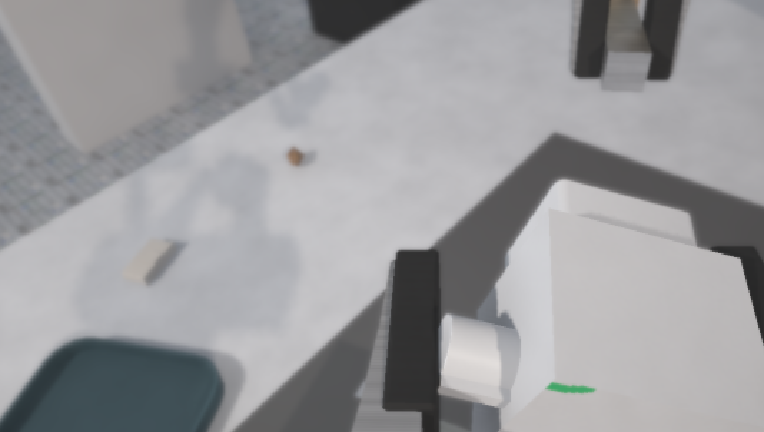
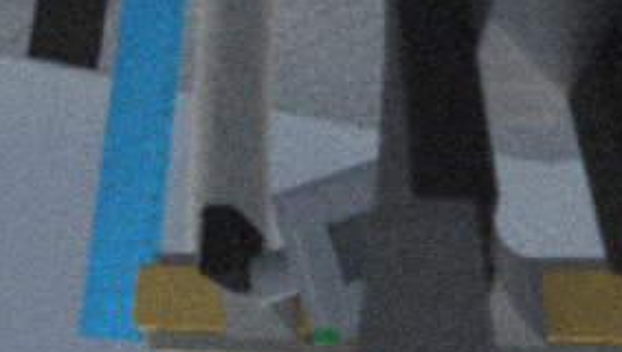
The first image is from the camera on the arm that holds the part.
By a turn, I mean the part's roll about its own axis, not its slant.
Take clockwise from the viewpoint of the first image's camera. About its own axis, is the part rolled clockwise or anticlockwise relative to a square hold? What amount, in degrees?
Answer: Clockwise, 18°
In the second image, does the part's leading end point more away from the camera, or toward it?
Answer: Toward
